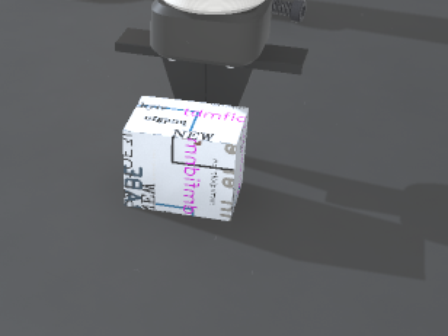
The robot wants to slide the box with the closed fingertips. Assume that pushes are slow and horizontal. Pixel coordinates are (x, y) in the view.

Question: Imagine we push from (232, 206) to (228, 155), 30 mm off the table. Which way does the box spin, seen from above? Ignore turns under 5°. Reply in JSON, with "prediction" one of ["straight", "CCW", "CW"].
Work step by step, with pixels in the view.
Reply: In the view, it goes mostly up.
The center of mass is at (185, 157). Projected to the push's height, it's at (185, 150).
The push's line passes right of the center of mass.
Pushing up, right of the center of mass, turns it counterclockwise.
Answer: {"prediction": "CCW"}
